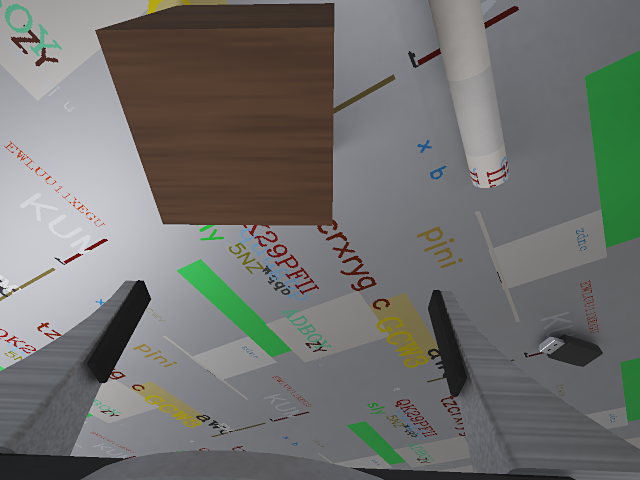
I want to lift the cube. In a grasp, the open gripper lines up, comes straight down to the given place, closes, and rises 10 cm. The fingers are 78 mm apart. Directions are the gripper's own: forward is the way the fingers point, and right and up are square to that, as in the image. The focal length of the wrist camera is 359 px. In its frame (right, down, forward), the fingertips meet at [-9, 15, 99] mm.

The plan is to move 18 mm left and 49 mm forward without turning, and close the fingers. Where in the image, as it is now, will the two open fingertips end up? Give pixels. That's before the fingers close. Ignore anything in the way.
[154, 194] and [356, 200]

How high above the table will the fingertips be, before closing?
43 mm

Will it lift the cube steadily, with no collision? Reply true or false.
true

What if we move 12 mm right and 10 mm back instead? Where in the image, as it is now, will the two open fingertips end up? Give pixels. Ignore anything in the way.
[181, 317] and [487, 328]

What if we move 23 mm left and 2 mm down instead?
[68, 290] and [344, 300]

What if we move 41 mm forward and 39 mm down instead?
[211, 284] and [392, 290]

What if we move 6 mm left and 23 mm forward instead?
[159, 237] and [396, 244]
